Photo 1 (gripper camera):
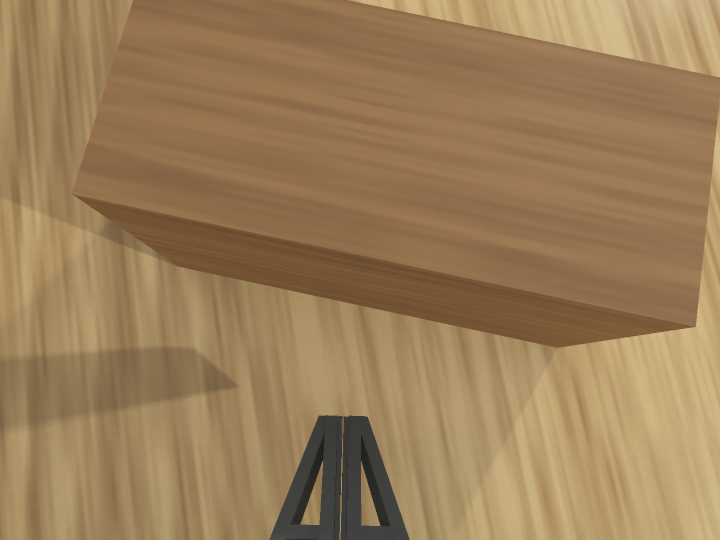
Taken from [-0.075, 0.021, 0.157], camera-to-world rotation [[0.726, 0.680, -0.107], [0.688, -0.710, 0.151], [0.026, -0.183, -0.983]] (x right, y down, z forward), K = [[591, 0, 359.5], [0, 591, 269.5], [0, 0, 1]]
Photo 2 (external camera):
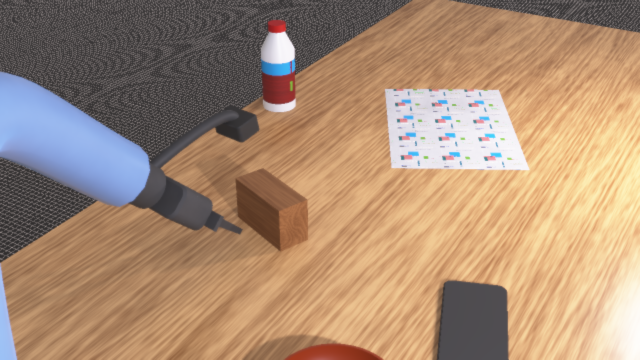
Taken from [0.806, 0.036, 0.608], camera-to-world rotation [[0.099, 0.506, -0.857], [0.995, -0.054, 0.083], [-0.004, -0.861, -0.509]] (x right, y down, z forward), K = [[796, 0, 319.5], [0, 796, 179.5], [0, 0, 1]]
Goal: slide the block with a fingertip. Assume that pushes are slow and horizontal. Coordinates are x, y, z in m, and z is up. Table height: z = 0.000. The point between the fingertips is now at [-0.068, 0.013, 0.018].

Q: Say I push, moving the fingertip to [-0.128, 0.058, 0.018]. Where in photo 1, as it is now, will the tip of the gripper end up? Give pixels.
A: [295, 123]

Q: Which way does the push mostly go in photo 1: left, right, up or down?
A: up

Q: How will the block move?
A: It slides, and turns clockwise by about 40° (seen from above).

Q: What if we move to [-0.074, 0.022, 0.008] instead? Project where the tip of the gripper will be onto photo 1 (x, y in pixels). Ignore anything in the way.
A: [350, 378]
